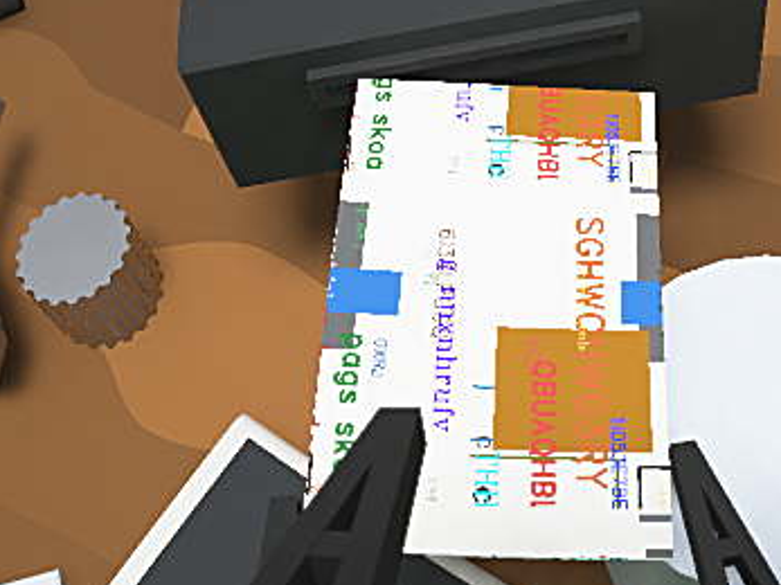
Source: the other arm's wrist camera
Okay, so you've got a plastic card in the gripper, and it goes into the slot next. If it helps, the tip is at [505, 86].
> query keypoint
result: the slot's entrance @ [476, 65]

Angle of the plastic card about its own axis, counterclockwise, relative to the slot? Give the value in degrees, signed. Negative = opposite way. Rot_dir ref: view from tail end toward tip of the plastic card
-7
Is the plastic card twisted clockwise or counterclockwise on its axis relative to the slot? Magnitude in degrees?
clockwise, 7°
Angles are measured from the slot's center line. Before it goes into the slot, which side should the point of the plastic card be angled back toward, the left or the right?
It should be angled back toward the left.
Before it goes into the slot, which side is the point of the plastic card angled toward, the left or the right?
It's angled toward the right.
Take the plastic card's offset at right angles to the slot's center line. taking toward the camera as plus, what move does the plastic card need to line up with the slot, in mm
+1.0 mm
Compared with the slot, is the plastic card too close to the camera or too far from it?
Too far
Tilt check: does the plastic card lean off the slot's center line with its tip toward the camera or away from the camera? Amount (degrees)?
0°
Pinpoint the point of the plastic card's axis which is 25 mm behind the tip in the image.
[499, 202]
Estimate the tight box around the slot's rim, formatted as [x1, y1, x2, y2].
[325, 33, 627, 98]
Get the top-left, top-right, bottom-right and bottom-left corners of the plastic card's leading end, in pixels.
[366, 78], [646, 91], [645, 94], [366, 81]
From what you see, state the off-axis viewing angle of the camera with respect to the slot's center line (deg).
50°
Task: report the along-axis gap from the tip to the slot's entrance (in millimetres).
5.2 mm
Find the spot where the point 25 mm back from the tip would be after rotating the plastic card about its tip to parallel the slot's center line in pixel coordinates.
[527, 199]
